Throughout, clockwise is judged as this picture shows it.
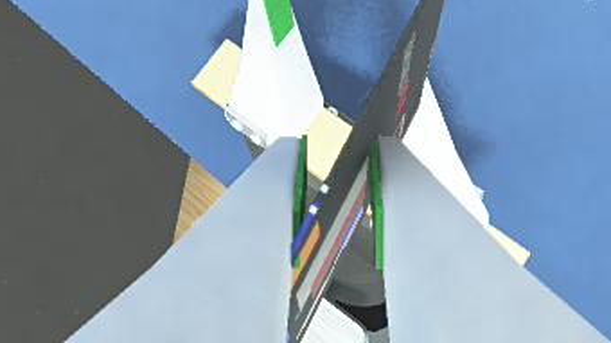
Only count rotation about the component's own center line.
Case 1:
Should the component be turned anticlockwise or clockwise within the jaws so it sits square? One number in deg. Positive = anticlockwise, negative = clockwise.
28
